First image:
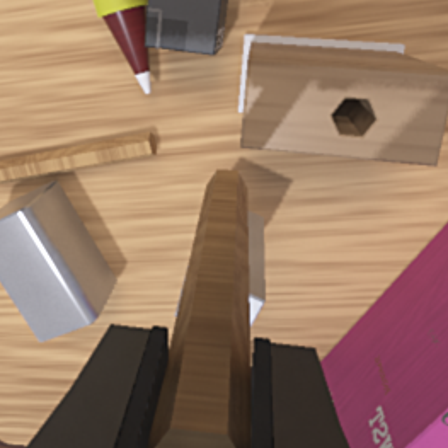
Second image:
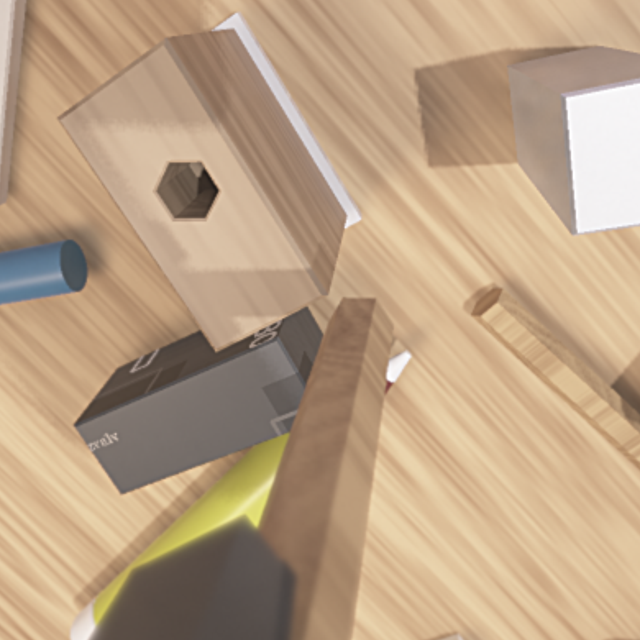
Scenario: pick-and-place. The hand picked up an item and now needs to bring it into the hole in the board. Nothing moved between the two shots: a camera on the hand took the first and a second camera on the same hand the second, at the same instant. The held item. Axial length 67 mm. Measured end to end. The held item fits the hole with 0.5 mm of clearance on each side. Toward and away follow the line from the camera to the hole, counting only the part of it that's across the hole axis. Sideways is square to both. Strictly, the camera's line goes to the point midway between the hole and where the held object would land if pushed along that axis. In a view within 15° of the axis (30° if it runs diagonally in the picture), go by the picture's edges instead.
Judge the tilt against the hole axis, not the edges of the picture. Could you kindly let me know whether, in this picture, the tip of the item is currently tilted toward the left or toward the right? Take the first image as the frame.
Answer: The tip is tilted toward the left.

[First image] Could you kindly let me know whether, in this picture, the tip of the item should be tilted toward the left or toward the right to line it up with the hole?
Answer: The tip should be tilted toward the right.

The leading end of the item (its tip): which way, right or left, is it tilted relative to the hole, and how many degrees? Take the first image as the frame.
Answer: Left, 2°

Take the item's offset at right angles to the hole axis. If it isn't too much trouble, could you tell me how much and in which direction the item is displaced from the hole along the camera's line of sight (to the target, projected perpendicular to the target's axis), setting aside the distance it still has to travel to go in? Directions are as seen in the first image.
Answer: 6 mm away from the camera

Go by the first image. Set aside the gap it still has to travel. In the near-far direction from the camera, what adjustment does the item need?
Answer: Move it nearer the camera.

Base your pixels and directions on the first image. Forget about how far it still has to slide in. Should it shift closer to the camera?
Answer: Yes

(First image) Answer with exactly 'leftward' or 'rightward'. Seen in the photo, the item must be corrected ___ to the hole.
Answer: rightward

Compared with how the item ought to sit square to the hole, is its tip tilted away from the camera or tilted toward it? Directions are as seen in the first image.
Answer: Away from the camera

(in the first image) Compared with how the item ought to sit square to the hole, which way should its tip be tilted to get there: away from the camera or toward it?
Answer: Toward it

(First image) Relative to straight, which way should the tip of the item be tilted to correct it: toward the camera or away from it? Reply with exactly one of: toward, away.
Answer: toward
